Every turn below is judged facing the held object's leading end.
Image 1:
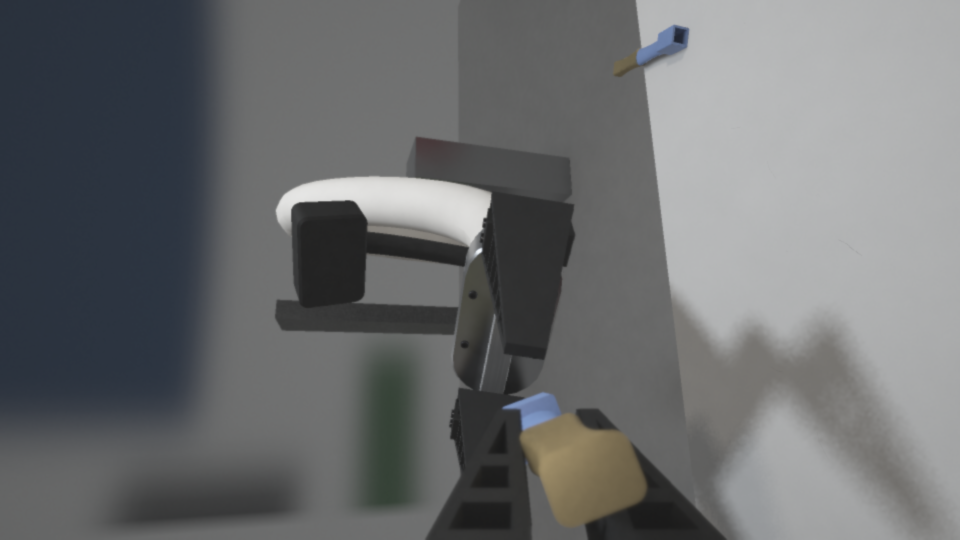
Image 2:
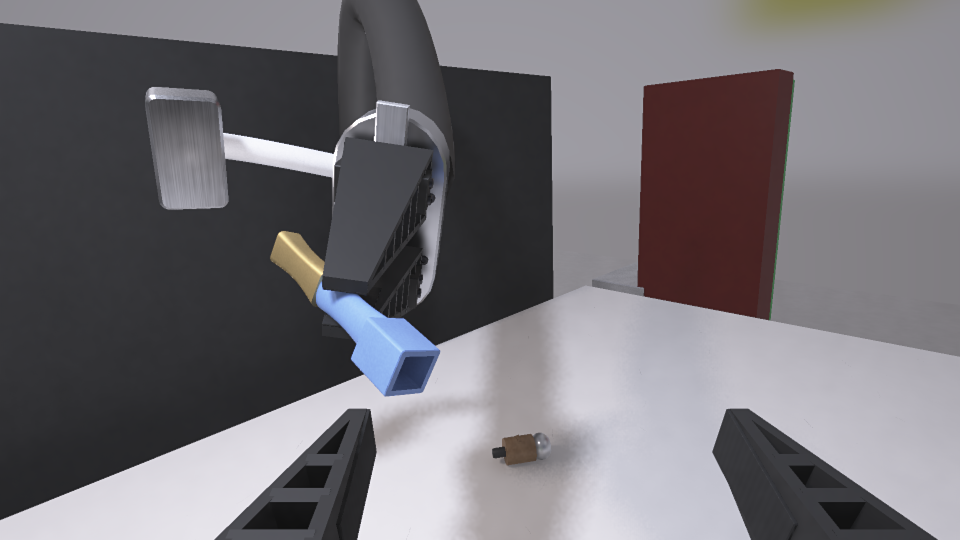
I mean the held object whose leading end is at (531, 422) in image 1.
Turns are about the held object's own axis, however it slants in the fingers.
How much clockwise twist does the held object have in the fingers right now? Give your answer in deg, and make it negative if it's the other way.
+19.6
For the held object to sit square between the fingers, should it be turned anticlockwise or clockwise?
anticlockwise
